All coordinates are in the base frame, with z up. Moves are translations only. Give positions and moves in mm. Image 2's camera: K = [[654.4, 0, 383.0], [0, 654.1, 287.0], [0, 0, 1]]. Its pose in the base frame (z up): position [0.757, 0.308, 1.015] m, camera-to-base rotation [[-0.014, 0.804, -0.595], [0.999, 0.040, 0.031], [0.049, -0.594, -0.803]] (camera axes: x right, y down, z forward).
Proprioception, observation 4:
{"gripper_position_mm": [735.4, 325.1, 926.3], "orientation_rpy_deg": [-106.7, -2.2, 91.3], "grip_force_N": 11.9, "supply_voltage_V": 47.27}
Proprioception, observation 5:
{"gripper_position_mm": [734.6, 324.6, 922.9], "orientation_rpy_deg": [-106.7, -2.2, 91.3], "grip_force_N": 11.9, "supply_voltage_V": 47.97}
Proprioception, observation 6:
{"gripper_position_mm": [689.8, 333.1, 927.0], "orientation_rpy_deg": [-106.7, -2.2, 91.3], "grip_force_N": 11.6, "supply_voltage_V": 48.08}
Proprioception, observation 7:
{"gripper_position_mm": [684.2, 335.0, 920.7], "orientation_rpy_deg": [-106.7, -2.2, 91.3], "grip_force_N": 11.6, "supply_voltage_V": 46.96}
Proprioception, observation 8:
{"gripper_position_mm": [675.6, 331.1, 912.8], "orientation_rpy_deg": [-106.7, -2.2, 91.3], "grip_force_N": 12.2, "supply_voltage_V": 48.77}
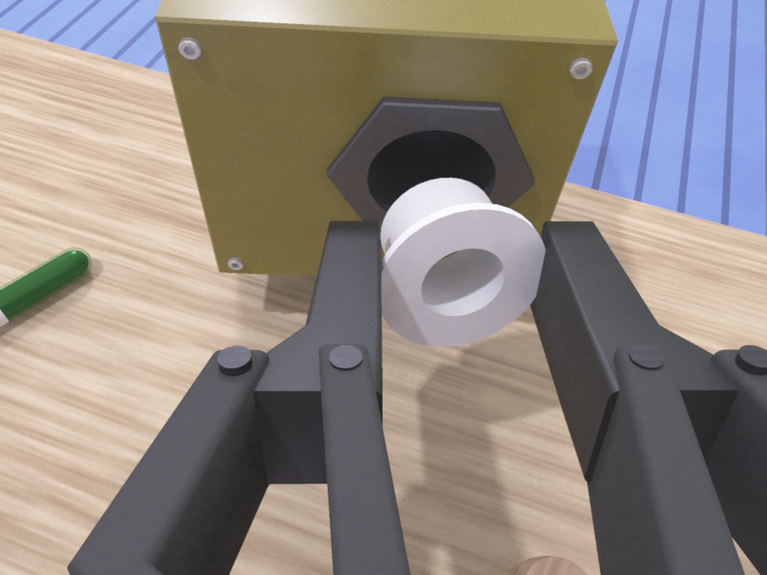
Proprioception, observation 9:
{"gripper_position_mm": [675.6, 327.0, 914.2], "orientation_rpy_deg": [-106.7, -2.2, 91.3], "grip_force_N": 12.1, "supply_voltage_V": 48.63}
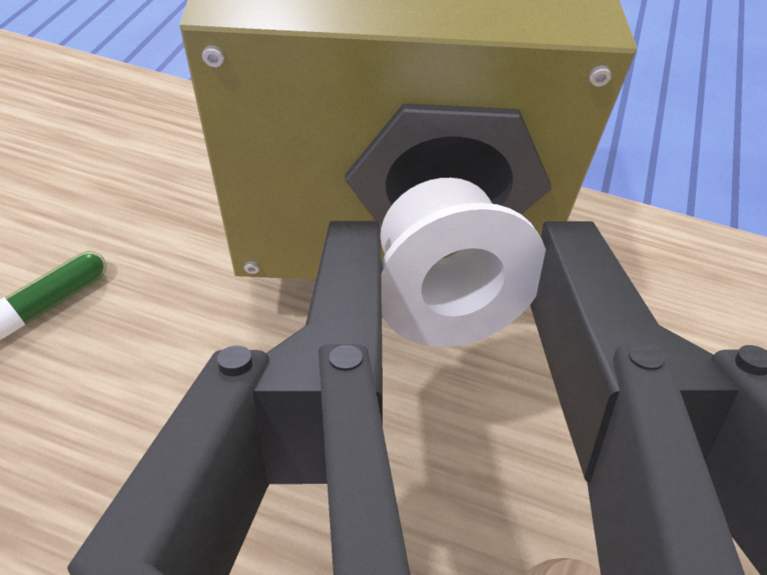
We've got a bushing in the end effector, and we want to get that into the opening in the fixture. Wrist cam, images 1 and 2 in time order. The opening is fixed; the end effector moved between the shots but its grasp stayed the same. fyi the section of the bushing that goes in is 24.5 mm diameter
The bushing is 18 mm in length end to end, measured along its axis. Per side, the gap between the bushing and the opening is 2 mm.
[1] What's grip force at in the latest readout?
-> 12.1 N
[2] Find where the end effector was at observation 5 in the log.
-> [734.6, 324.6, 922.9]
